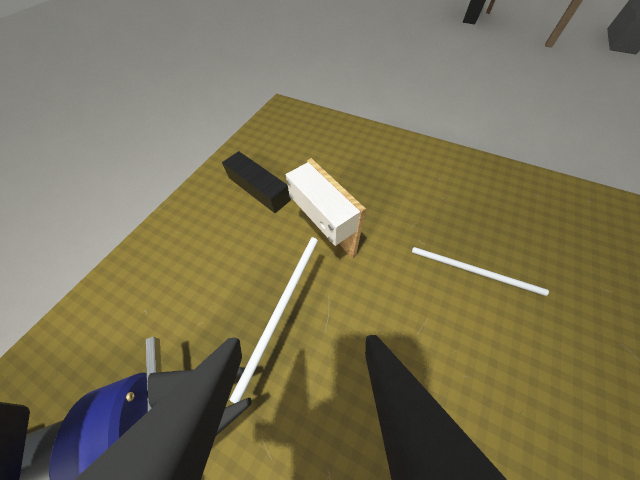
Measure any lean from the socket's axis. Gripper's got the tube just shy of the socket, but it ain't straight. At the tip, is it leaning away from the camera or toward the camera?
Away

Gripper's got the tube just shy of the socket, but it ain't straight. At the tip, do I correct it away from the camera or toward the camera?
Toward

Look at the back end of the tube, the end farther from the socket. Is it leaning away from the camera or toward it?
Toward it

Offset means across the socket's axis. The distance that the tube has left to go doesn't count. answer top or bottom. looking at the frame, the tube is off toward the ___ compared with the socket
bottom

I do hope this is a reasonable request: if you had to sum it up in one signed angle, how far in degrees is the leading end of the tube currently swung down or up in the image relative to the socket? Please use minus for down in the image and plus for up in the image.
+27°

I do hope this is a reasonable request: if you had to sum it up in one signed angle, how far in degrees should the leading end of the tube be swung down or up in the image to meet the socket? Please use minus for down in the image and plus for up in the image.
-27°

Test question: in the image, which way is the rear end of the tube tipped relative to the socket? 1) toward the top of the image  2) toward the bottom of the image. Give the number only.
2
